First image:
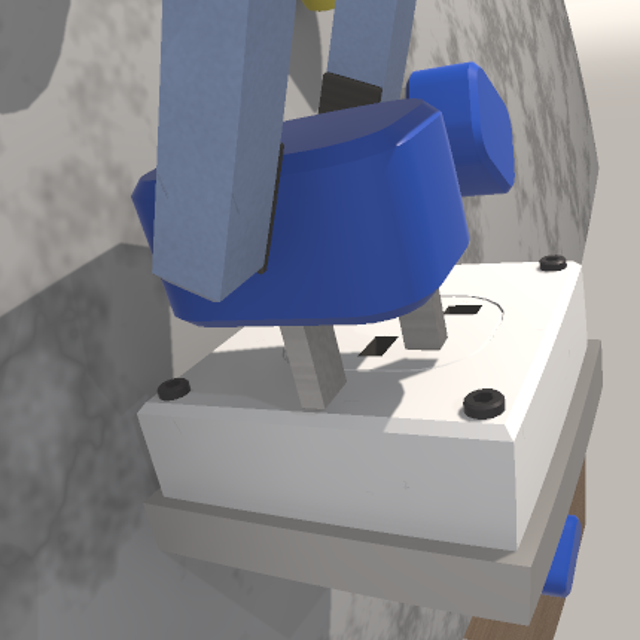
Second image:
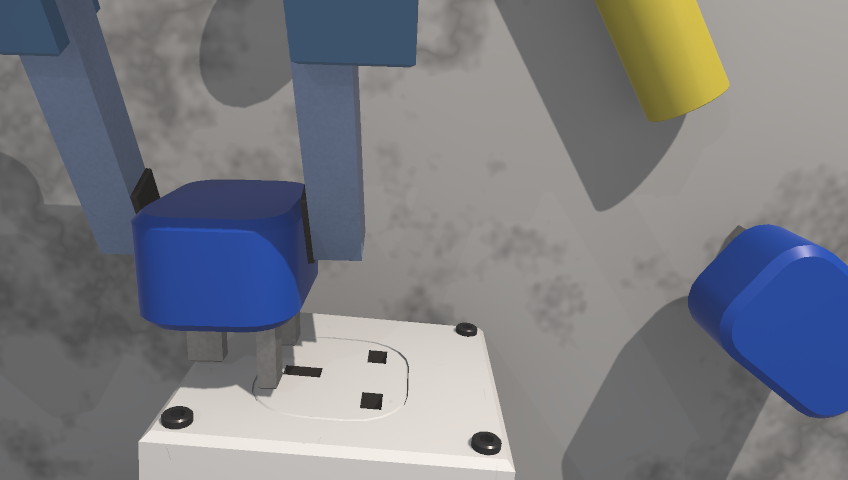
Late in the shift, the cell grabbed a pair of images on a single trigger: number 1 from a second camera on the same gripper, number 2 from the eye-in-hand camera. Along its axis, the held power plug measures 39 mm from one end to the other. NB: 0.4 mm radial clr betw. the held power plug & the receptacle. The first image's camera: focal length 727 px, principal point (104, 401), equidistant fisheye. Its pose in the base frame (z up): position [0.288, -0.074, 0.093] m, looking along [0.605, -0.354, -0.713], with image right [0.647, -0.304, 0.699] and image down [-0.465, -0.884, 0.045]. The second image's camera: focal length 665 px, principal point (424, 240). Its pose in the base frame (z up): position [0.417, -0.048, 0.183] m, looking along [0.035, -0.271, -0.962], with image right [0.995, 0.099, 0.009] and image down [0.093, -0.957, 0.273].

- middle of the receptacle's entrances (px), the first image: (393, 329)
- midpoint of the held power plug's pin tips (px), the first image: (345, 373)
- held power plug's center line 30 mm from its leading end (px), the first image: (297, 194)
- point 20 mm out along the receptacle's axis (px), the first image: (372, 225)
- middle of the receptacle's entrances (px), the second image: (334, 373)
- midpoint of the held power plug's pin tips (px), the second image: (240, 359)
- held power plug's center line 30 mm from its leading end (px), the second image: (234, 236)
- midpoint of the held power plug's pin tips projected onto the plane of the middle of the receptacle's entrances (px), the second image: (240, 366)
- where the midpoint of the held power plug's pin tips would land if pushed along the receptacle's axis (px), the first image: (347, 383)
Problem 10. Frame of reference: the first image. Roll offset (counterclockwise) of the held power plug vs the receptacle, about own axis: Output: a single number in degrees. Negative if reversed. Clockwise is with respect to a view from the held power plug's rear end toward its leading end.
-0.5
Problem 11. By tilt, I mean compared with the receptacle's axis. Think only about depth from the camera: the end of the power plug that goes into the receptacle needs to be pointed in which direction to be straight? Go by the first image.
Toward the camera
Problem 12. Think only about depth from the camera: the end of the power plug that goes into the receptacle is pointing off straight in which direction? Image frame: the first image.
Away from the camera
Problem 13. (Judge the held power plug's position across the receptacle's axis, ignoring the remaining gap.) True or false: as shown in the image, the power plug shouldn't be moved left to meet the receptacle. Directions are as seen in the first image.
True
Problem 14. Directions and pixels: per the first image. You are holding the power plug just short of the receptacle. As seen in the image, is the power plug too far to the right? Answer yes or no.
No
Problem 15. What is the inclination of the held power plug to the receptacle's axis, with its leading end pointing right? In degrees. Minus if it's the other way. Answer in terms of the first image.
1.9
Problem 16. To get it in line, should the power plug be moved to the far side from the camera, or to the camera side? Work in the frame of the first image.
To the far side from the camera, 19.9 mm.
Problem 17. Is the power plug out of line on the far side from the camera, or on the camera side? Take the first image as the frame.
On the camera side, 19.9 mm.
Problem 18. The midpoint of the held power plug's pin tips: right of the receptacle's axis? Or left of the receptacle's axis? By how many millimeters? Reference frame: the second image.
left, 21.9 mm
